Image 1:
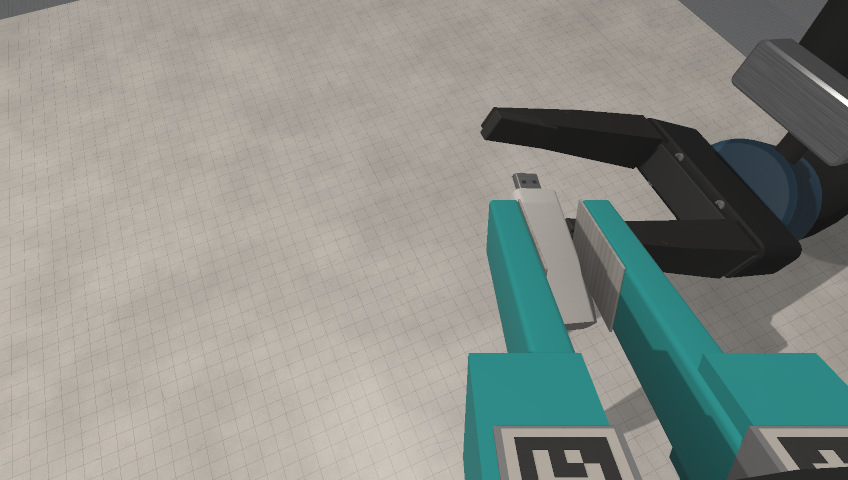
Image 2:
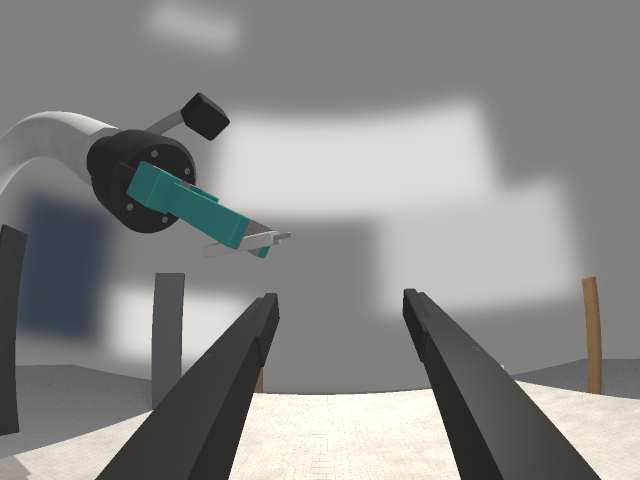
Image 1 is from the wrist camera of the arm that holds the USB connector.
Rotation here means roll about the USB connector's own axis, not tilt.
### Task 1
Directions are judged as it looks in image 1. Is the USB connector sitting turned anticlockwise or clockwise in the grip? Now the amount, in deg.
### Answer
19° clockwise
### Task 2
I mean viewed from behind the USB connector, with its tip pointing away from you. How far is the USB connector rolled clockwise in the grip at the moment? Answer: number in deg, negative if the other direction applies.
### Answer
19
